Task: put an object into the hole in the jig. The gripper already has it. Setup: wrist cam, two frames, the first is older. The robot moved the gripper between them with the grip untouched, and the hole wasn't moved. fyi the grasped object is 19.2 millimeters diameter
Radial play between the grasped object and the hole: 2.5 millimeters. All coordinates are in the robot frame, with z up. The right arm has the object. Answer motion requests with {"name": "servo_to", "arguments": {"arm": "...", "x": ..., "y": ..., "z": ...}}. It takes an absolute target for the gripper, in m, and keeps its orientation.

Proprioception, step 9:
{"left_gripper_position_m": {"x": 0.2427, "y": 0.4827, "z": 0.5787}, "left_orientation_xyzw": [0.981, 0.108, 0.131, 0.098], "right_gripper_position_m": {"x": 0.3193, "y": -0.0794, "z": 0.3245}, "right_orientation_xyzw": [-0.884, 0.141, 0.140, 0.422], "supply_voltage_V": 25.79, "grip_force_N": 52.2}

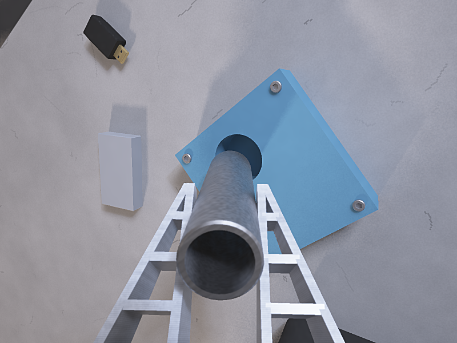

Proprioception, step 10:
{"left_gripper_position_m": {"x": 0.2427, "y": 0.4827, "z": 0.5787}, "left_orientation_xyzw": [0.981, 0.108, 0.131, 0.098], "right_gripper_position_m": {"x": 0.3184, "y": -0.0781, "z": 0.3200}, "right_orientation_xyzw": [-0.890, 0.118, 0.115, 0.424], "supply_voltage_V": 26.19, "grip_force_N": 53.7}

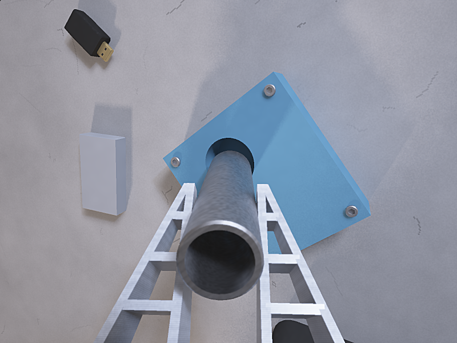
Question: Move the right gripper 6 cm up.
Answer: {"name": "servo_to", "arguments": {"arm": "right", "x": 0.3184, "y": -0.0781, "z": 0.3800}}

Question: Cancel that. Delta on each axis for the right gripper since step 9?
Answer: {"x": -0.0009, "y": 0.0013, "z": -0.0045}

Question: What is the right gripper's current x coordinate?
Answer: 0.3184

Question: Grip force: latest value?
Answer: 53.7 N
